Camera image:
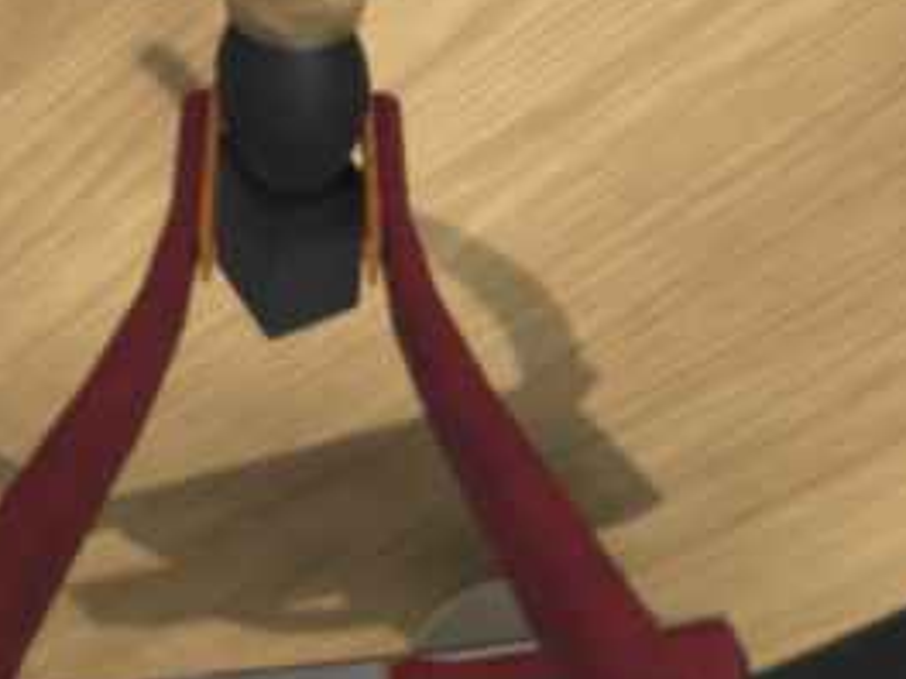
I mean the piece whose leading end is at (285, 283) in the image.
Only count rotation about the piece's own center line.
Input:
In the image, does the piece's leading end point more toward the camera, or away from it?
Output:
Away

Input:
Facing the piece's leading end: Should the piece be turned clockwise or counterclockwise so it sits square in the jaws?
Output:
Counterclockwise
